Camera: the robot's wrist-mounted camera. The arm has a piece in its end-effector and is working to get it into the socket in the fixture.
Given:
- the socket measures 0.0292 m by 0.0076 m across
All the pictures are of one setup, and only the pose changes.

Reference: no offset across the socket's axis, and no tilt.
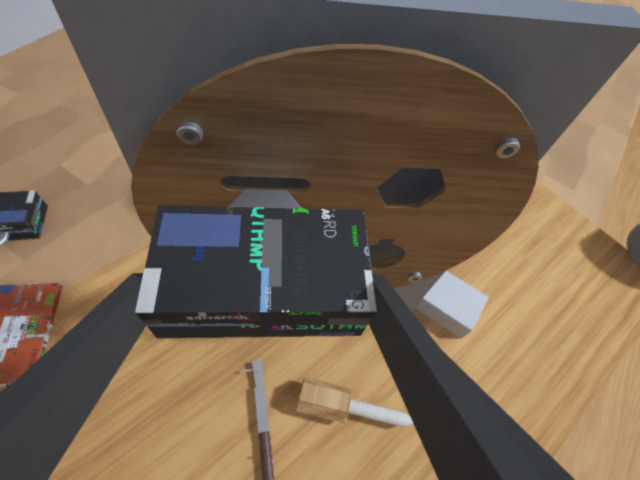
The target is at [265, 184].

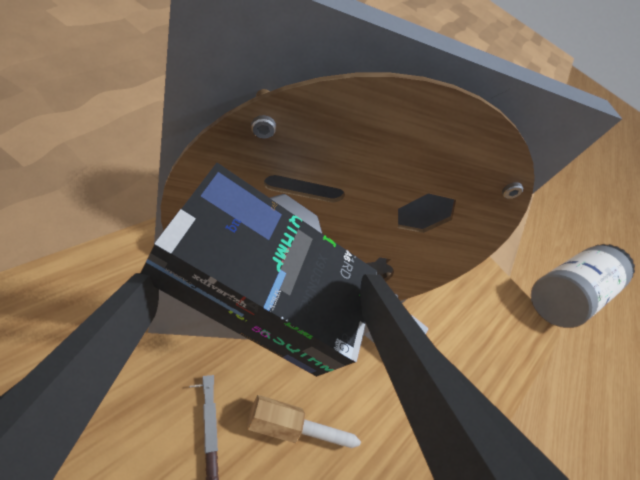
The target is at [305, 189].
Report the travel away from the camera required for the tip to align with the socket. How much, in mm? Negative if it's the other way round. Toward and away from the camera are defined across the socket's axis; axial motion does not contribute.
-0.8
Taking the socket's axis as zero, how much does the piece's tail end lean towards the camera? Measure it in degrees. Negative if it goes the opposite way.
7
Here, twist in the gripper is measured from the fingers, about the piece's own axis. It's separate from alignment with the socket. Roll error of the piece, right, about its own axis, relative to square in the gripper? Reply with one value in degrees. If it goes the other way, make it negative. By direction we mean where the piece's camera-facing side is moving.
28
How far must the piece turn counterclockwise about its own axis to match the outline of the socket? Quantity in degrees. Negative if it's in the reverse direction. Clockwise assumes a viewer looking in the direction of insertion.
12
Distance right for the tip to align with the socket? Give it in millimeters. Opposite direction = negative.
2.3

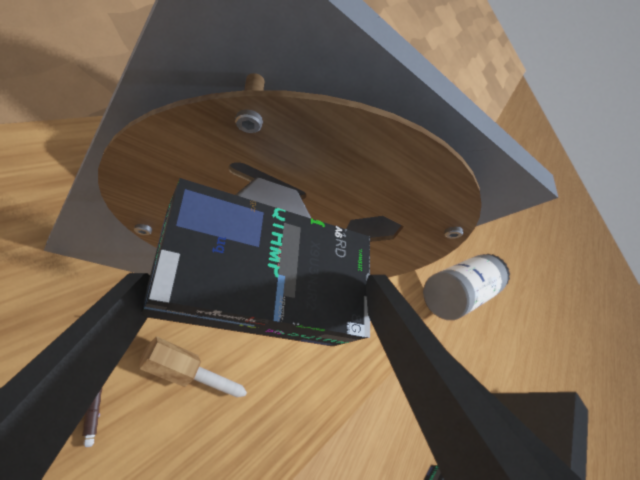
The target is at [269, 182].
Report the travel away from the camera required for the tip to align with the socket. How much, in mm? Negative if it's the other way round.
4.6
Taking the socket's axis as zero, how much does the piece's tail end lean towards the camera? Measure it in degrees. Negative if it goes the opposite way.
0
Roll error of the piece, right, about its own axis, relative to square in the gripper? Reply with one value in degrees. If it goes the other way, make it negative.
23
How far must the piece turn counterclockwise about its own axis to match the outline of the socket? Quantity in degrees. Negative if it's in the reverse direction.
-11
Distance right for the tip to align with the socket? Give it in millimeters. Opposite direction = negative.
-2.3

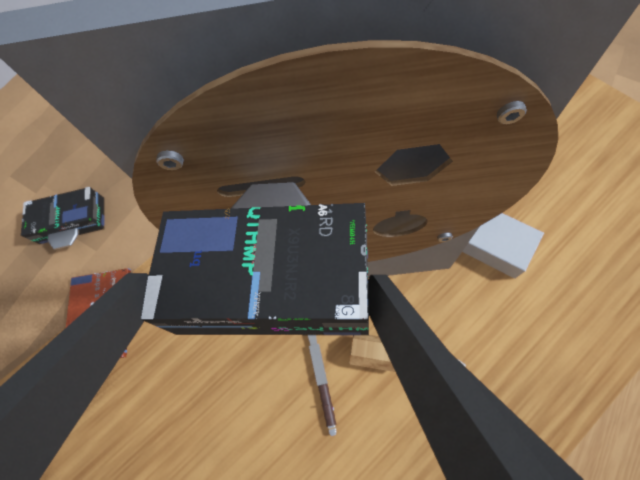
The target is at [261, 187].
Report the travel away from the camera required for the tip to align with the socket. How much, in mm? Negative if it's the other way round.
4.1
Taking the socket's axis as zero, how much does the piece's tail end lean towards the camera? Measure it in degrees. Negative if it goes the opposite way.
2
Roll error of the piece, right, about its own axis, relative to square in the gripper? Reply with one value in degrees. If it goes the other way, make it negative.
-14
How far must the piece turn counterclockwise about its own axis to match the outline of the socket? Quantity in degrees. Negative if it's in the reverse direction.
-2
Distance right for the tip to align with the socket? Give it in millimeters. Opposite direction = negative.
-3.8

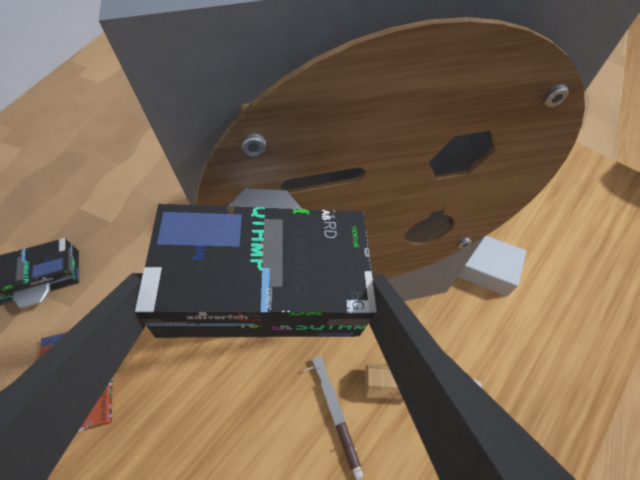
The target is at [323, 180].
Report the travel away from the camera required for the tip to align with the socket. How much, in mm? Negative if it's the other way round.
3.0
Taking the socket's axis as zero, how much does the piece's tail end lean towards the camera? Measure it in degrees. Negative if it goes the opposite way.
1
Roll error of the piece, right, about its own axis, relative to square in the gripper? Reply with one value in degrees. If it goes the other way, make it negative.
1
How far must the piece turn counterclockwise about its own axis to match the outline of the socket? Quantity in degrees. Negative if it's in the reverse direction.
8
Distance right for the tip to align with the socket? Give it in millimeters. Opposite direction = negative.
19.5

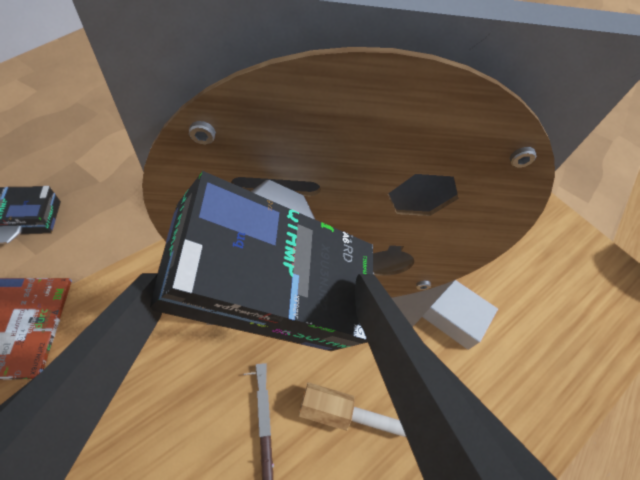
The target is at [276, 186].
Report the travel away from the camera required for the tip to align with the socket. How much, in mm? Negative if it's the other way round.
1.2
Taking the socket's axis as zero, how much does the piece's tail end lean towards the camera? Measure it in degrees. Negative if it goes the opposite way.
-3
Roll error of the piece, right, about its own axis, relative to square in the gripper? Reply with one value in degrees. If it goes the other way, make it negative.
30
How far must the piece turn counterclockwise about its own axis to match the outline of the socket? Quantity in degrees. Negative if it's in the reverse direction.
31
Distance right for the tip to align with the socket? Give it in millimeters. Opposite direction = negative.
-2.8

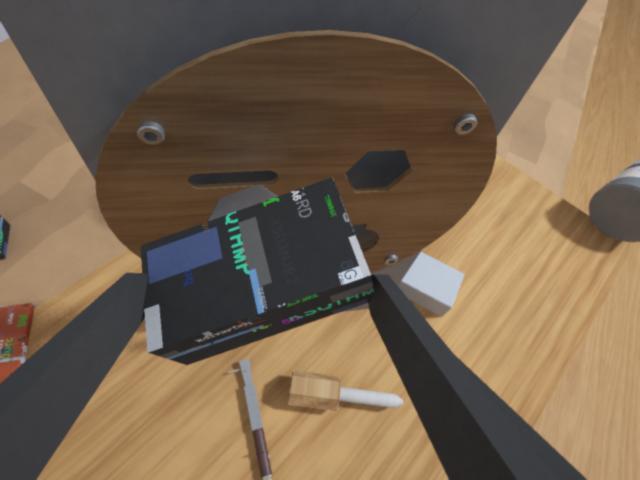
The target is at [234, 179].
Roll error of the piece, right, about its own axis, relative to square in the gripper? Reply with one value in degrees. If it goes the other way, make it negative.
-17
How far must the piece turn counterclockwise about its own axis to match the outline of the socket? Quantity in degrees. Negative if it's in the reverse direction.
-17
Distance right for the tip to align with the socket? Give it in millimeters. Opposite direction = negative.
-1.5
